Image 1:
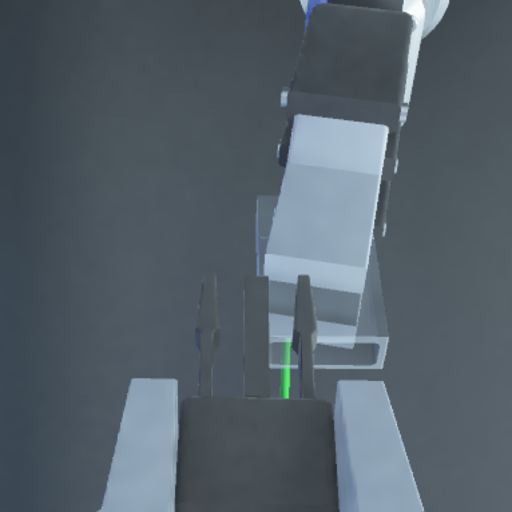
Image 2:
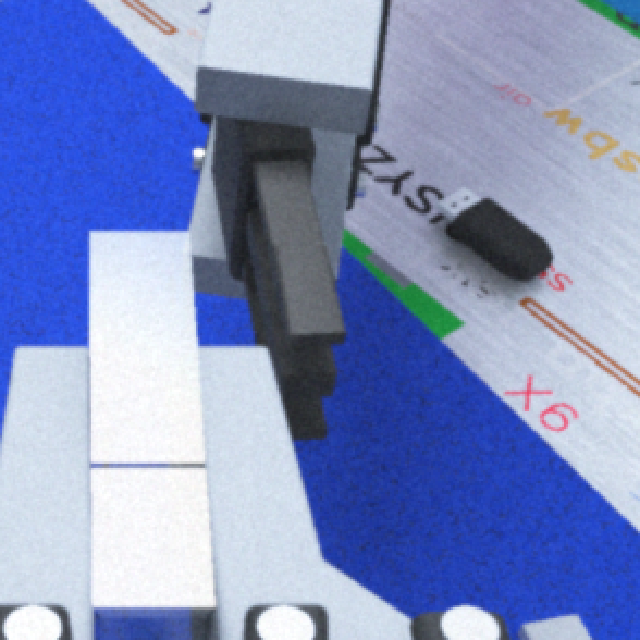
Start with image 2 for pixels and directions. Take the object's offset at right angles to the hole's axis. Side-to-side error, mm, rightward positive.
19 mm

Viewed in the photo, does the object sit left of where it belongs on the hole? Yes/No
No

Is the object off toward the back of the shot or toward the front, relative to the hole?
Toward the back

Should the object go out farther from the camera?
No

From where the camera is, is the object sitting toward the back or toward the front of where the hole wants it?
back

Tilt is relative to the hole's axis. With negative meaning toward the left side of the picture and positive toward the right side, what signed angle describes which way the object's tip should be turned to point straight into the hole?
-4°

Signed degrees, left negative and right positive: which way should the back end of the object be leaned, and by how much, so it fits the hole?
+4°
